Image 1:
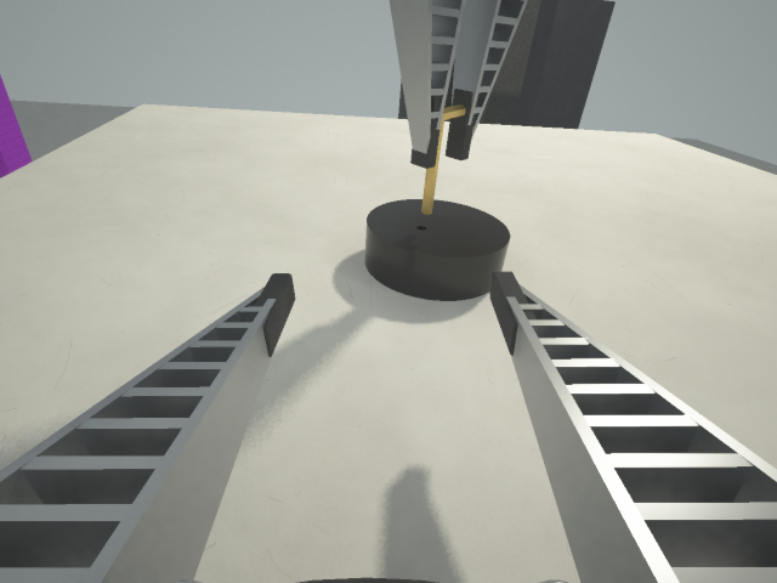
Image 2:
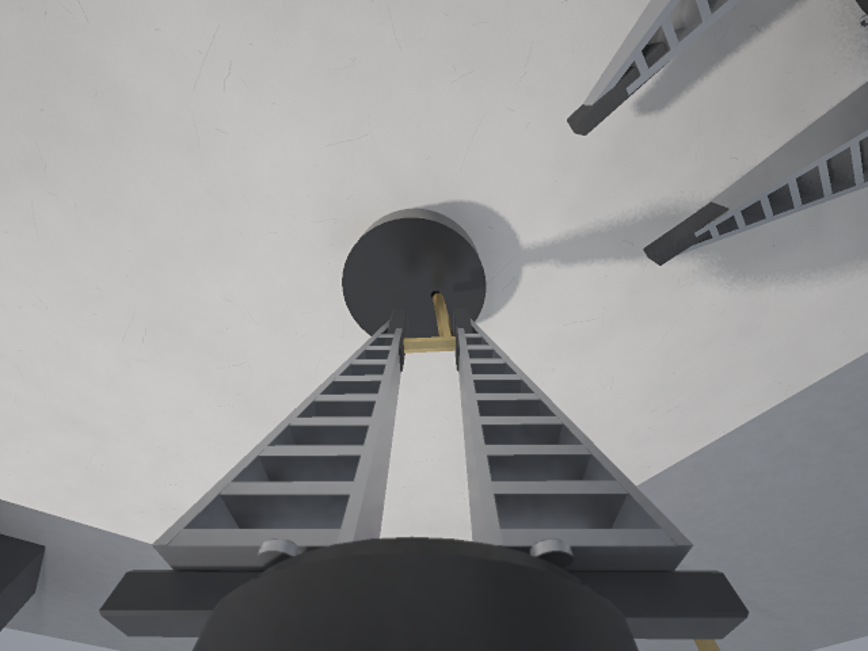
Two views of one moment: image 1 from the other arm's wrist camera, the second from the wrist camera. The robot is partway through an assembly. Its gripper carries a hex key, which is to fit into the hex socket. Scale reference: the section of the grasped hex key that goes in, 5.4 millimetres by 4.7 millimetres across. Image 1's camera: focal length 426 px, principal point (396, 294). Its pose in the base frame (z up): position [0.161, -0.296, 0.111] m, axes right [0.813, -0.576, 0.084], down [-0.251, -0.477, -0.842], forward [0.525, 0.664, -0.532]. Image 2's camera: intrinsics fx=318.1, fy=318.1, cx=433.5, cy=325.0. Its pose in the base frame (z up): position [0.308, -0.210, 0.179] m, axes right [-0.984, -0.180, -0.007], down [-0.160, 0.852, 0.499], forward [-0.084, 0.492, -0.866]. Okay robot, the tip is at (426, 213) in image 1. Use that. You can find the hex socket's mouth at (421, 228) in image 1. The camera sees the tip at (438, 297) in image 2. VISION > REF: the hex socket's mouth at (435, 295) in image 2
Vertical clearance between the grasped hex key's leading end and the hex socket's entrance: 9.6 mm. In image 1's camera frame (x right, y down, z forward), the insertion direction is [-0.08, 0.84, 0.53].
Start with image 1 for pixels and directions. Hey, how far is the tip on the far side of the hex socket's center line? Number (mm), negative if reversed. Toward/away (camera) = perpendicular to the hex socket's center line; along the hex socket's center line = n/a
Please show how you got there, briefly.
Image 1: tip at (426, 213), hex socket at (421, 228)
Image 2: tip at (438, 297), hex socket at (435, 295)
Let g be the gap along the axis, d the offset away from image 1's camera, and s the offset to the right in image 1
s ≈ 1.6 mm
In image 1 it looks 7.7 mm out along the axis: 0.92 g + 0.39 d = 7.7
In image 2 it looks 1.3 mm across the axis (right is positive): -0.78 d - 0.62 s = 1.3
Solving: g = 9.6 mm, d = -2.9 mm
Final answer: -2.9

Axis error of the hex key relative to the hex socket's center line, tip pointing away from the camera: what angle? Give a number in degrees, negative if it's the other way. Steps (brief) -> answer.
If it were straight, the hex key would be seen about 69° from end-on
It's seen about 64° from end-on
Its back end leans 69 - 64 = 5° toward the camera, so its tip points away from the camera
Final answer: 5

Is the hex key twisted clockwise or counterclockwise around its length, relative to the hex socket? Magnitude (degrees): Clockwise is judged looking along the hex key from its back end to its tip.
Hard to tell from this view: probably between 10° clockwise and 23° counterclockwise. A closer look or another angle would help.

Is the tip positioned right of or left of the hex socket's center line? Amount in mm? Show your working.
Tip at (426, 213), hex socket at (421, 228)
Gap along the axis ≈ 9.6 mm
Pushed straight in, it lands at (424, 230)
Its miss has a component of 3.1 px right
Scale that way ≈ 1.95 px/mm
Offset = 3.1 / 1.95 = 1.6 mm
Final answer: right, 1.6 mm

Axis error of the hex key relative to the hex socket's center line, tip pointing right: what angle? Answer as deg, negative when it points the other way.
0
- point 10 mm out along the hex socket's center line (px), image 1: (423, 209)
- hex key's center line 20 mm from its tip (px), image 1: (431, 174)
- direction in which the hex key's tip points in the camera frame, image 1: [-0.07, 0.79, 0.61]
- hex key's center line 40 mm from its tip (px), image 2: (446, 335)
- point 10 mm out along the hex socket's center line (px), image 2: (435, 303)
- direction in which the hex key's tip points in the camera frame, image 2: [-0.07, -0.45, 0.89]
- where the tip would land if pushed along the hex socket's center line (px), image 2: (438, 289)

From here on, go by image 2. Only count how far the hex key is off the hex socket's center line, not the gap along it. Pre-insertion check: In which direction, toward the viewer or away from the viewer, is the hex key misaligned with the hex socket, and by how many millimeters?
Toward the viewer, 3.0 mm

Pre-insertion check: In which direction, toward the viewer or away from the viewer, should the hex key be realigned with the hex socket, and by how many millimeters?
Away from the viewer, 3.0 mm
